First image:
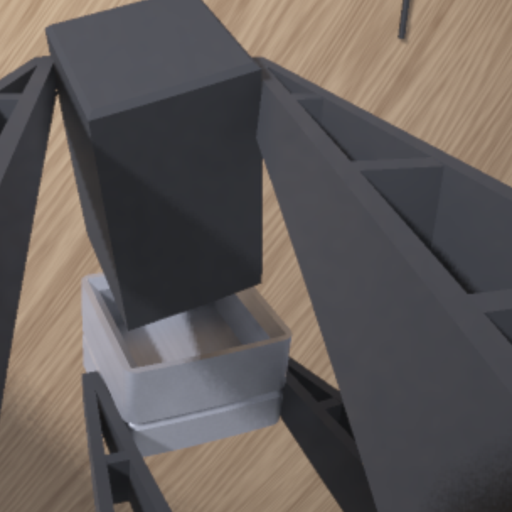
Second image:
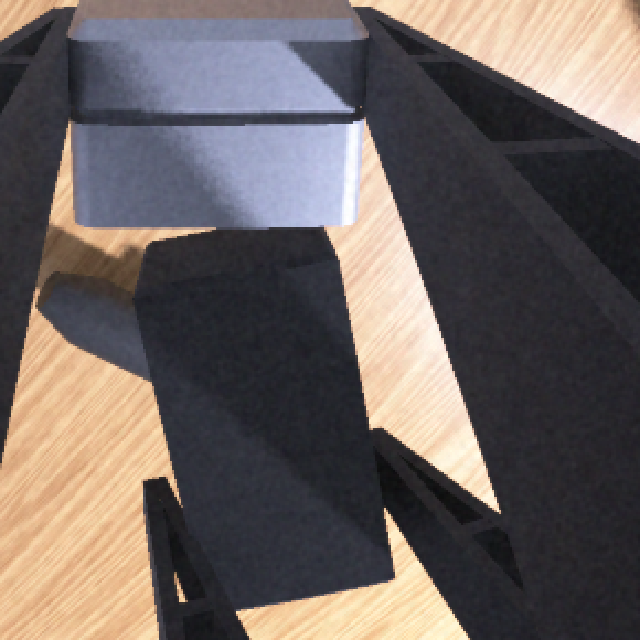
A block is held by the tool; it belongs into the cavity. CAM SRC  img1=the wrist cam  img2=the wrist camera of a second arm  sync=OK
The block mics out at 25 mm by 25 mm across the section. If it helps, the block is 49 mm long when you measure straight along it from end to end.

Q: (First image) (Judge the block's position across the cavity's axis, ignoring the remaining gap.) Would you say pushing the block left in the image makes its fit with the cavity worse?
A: Yes

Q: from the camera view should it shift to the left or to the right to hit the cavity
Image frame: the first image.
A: to the right

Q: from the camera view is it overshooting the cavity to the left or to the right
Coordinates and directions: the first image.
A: to the left

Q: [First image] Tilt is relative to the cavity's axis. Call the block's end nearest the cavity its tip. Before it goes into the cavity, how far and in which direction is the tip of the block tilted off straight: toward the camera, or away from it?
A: 17.8° away from the camera

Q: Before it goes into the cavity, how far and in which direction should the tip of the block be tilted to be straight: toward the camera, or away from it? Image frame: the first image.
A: 17.8° toward the camera

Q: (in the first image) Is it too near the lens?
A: Yes

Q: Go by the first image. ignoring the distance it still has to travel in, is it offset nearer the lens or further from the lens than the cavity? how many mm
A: nearer the lens, 1.2 mm

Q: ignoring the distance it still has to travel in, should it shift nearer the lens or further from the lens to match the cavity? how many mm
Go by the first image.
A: further from the lens, 1.2 mm

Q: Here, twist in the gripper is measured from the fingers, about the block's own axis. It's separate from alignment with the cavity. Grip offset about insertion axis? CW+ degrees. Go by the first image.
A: -18.2°

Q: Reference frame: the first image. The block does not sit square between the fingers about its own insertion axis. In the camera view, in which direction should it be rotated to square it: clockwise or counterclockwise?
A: Clockwise

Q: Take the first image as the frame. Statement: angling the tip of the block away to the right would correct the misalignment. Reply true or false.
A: false
